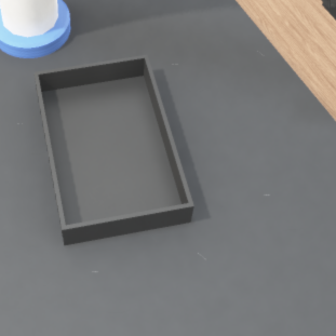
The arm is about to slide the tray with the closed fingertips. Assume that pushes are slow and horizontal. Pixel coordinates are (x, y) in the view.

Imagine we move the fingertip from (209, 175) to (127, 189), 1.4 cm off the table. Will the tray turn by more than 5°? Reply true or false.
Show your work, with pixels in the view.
In the view, it goes mostly left.
The center of mass is at (108, 147).
The push's line passes below the center of mass.
Pushing left, below the center of mass, turns it clockwise.
Answer: true
